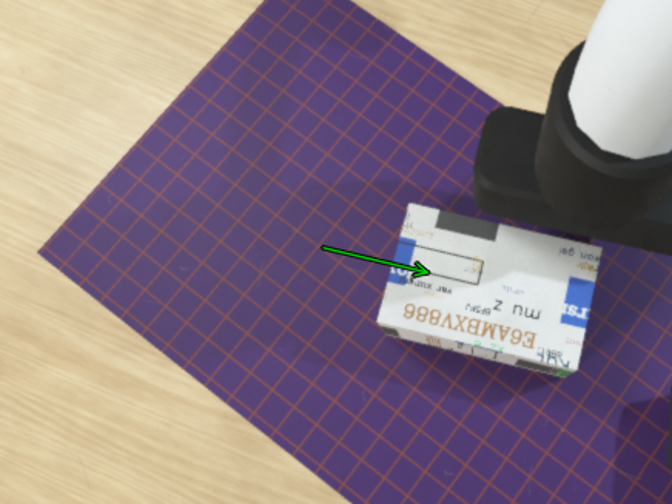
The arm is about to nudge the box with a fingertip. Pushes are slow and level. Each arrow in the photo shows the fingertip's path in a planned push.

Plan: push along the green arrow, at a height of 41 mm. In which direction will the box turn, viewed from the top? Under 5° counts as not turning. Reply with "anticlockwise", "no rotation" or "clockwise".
no rotation
